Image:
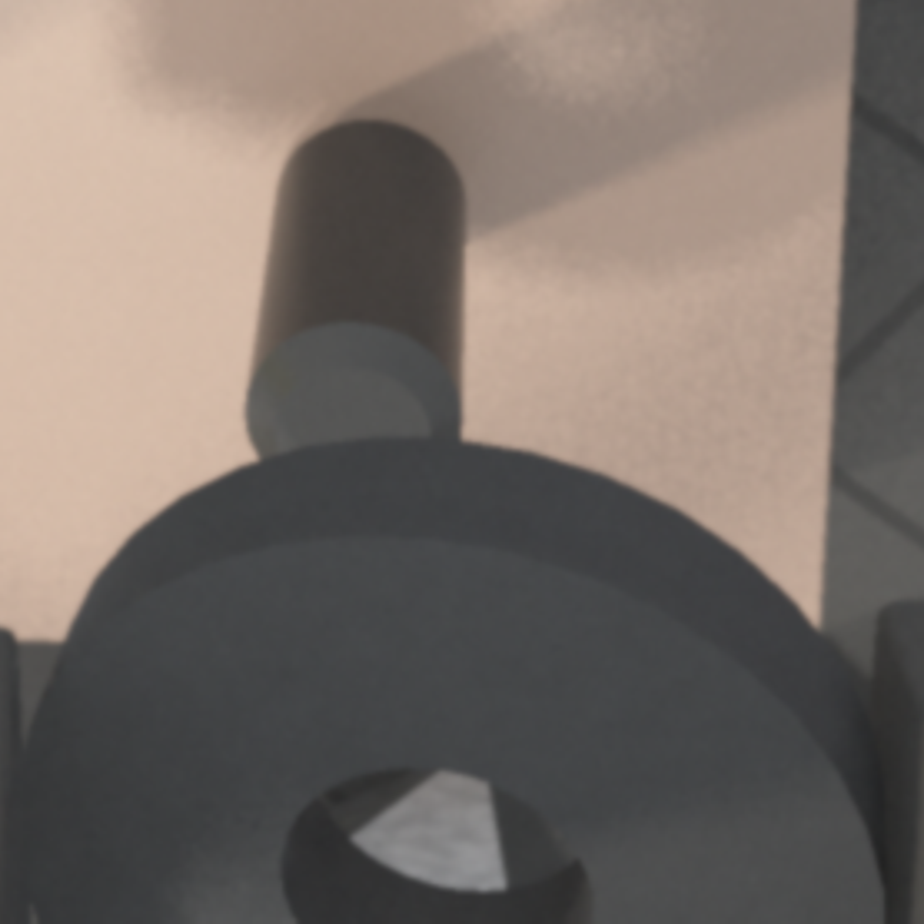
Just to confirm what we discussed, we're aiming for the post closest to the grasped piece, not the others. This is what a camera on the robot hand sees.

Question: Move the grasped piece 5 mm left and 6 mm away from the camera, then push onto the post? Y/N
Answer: No. Swing the grasped piece's rear end 7° right and 3° toward the camera, pivoting on its leading end. Then make that move, and guide it straight on.

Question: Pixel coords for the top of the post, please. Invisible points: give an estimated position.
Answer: [351, 434]

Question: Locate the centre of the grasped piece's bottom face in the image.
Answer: [457, 775]

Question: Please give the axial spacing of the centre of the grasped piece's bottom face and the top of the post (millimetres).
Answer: 30 mm

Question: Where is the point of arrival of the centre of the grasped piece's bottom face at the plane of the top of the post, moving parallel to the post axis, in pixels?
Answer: [464, 330]

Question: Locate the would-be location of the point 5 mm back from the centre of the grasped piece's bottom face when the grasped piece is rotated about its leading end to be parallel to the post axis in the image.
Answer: [456, 875]

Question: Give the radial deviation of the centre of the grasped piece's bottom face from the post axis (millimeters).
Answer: 8 mm
